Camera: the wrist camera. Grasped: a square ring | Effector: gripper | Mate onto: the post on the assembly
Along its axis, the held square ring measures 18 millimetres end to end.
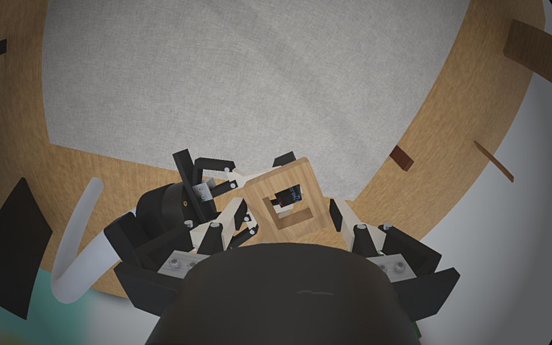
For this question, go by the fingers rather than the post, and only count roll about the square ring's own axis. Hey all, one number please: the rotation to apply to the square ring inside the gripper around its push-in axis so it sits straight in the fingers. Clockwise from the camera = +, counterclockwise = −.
24°
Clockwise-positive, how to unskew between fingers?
+24°
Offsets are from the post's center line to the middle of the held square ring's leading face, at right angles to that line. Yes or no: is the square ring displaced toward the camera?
Yes
